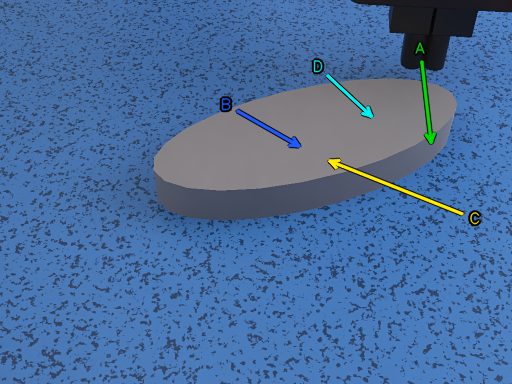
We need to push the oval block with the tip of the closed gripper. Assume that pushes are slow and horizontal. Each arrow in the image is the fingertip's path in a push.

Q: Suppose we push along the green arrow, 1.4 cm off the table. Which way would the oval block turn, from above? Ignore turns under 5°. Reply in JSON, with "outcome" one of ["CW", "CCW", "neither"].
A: {"outcome": "CW"}
